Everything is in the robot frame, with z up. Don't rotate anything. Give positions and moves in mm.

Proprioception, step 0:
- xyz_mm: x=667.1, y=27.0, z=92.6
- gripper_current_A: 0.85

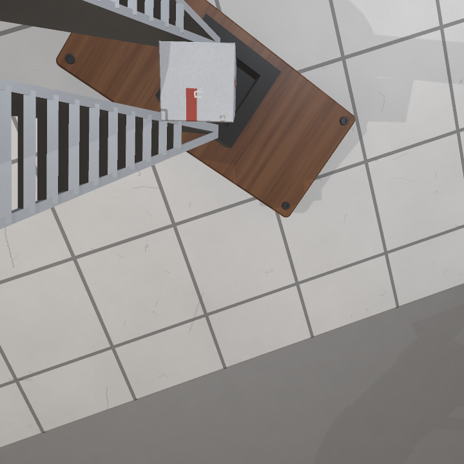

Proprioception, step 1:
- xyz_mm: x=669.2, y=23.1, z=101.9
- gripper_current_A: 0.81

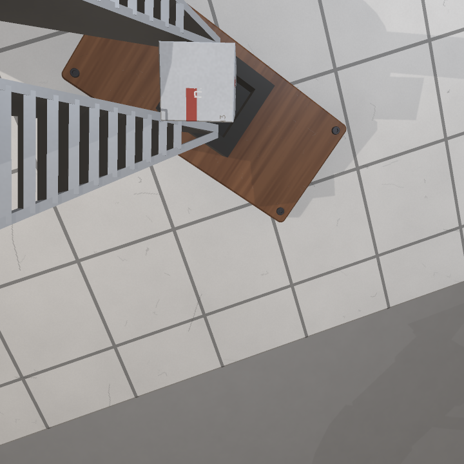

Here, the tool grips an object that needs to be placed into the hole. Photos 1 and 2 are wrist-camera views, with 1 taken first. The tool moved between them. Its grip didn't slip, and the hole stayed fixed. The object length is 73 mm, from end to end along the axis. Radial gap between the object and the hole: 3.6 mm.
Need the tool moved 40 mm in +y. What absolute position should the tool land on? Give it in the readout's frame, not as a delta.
x=669.2, y=63.1, z=101.9
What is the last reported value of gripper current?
0.81 A
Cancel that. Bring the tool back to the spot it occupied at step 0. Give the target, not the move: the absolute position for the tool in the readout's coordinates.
x=667.1, y=27.0, z=92.6
